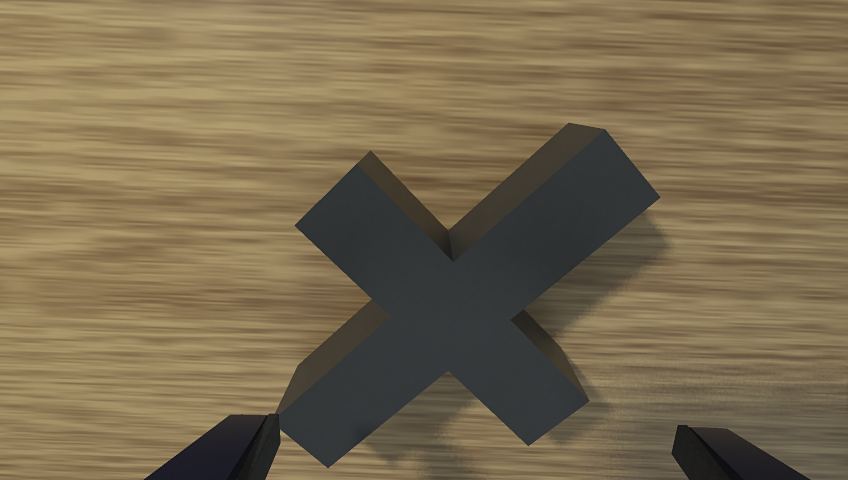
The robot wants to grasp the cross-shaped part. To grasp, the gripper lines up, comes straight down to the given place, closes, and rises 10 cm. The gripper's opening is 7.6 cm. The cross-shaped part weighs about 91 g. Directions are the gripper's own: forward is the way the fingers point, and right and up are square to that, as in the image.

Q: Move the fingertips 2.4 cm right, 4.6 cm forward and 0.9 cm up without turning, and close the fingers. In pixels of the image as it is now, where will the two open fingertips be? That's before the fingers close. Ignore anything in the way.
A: (412, 292) and (682, 300)

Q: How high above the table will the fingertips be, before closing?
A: 1.2 cm

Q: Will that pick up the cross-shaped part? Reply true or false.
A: false
